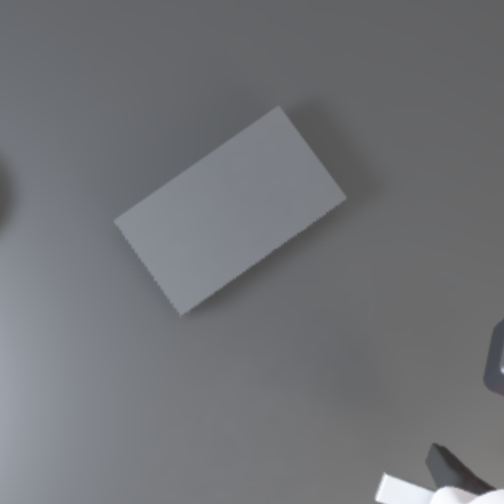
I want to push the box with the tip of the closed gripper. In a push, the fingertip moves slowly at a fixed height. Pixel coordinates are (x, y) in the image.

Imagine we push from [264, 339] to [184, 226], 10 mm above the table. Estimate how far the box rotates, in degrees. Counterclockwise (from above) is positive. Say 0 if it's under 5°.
-33
